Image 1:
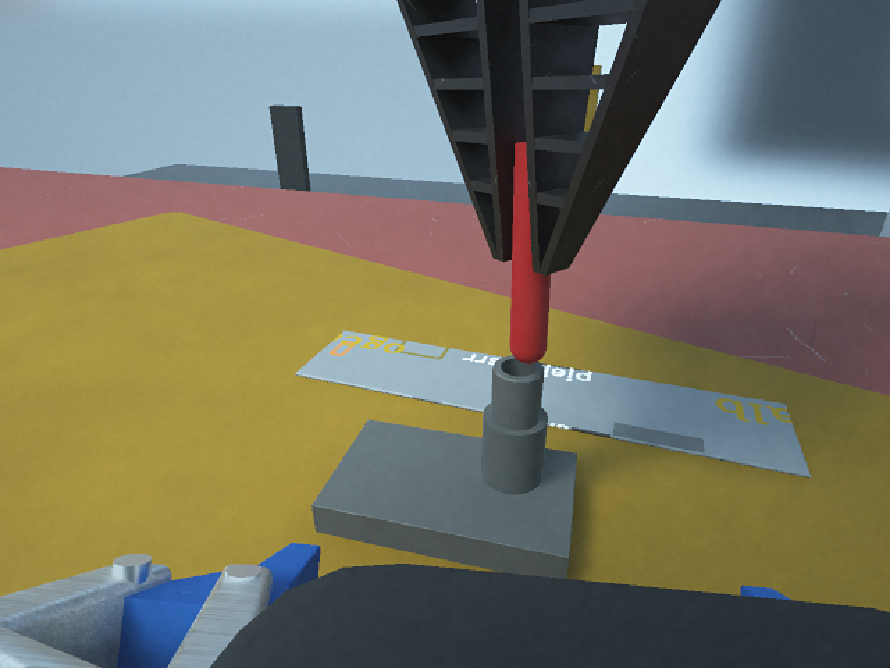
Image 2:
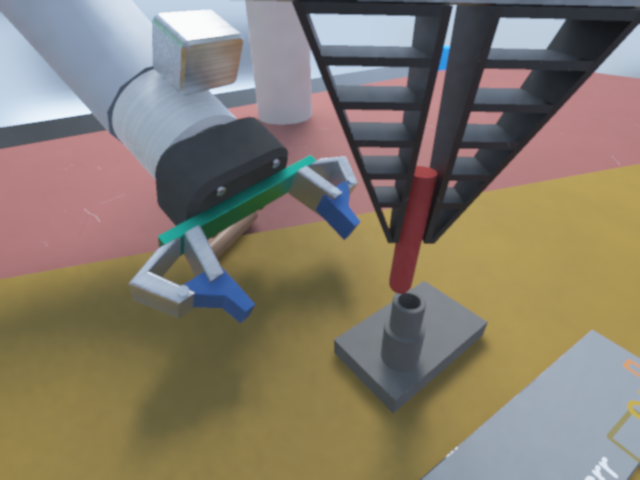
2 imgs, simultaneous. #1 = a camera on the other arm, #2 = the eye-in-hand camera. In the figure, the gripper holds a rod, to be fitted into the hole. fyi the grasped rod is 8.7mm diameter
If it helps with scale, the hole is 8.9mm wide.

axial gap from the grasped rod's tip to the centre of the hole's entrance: 4.2 mm
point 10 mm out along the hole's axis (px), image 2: (412, 281)
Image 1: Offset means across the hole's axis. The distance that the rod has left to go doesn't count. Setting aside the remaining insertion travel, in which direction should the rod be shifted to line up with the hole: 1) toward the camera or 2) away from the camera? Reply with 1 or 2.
2
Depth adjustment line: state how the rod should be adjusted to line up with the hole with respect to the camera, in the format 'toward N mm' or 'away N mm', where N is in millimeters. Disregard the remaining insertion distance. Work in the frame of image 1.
away 4.1 mm
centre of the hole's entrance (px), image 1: (518, 367)
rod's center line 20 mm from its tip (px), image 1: (530, 282)
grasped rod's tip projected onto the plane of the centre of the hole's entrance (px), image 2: (397, 298)
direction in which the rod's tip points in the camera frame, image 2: [-0.02, 0.82, 0.58]
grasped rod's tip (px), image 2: (398, 290)
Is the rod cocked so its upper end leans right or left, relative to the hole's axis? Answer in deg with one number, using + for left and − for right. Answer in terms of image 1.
+2
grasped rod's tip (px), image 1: (527, 361)
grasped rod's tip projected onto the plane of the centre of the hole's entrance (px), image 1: (526, 376)
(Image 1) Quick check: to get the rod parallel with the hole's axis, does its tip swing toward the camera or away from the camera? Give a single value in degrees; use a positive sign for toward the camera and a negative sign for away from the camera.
-1
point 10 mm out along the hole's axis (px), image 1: (520, 331)
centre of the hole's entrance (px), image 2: (409, 301)
